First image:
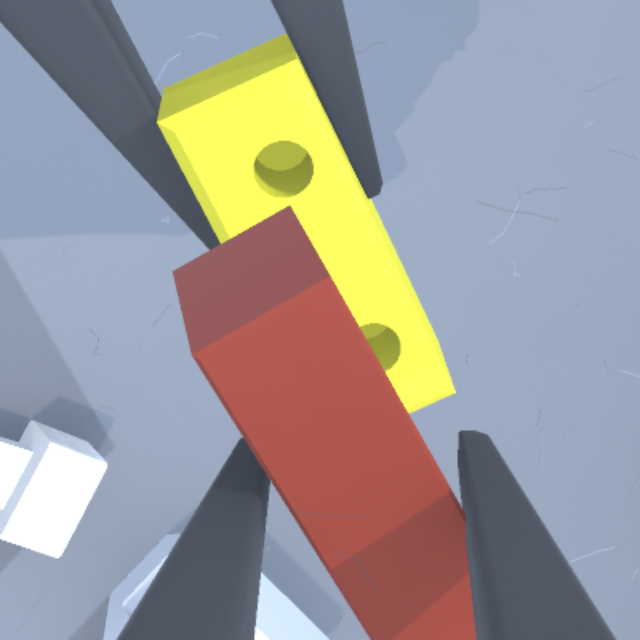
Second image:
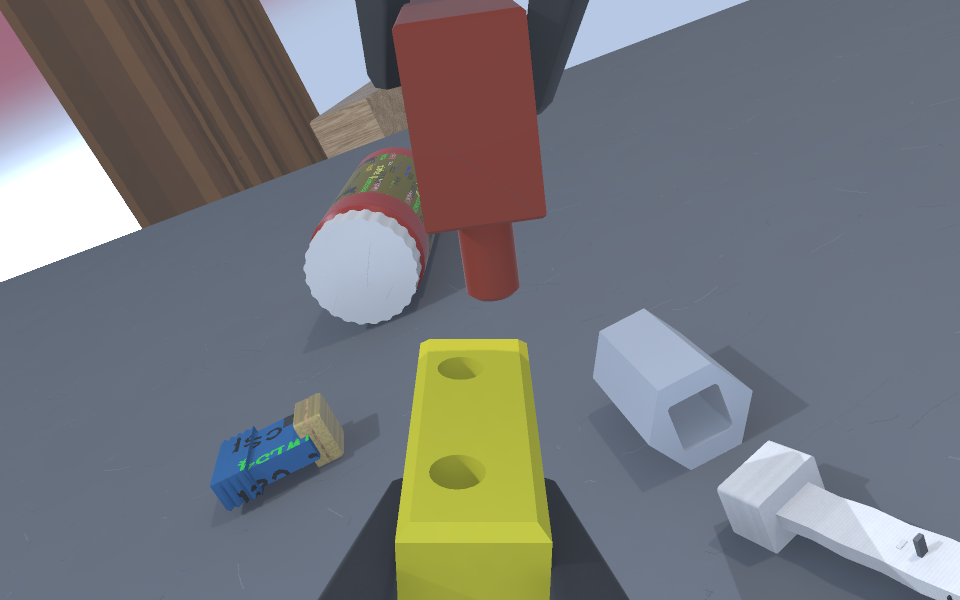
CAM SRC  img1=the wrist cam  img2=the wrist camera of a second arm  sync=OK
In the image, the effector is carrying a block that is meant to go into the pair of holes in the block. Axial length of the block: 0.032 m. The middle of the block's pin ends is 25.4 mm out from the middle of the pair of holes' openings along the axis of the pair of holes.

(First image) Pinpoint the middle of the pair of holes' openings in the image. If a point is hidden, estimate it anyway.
[329, 261]
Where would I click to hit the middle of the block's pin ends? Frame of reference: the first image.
[315, 368]
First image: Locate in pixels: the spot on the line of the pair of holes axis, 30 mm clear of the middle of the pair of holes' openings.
[349, 369]
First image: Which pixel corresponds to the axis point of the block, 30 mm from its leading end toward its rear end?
[376, 506]
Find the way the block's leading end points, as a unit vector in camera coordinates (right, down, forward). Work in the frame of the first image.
[-0.26, -0.25, 0.93]
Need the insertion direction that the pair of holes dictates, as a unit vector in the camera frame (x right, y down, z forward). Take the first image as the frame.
[-0.14, -0.31, 0.94]
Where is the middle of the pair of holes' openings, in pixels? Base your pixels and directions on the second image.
[459, 414]
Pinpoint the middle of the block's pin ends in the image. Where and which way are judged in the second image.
[486, 251]
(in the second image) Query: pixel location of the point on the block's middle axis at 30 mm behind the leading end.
[454, 16]
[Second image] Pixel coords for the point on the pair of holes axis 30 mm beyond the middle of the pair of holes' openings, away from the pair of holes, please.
[457, 219]
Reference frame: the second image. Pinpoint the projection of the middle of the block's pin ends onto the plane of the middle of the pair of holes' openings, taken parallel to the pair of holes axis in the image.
[485, 412]
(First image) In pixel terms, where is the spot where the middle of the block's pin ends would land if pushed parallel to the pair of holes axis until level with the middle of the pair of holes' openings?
[303, 277]
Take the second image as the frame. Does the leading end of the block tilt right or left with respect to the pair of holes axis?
right
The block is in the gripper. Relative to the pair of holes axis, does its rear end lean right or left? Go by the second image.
left
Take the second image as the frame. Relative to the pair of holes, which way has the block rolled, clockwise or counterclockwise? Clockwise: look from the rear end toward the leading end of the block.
counterclockwise
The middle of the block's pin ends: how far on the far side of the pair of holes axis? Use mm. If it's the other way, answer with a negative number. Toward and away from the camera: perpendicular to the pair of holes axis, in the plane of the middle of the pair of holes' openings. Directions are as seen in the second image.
0.4
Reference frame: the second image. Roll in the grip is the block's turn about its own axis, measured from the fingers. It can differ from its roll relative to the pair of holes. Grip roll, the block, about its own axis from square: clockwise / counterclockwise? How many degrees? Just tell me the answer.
counterclockwise, 27°
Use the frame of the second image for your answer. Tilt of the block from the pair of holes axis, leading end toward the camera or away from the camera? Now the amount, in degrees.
0°
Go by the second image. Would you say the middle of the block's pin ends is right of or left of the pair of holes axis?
right
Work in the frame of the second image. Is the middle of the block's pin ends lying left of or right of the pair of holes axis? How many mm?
right, 3.8 mm
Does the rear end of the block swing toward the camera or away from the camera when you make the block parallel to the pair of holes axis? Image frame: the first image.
away
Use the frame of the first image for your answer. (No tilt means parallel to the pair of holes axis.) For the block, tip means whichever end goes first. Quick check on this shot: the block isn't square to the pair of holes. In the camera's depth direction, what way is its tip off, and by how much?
Away from the camera, 2°
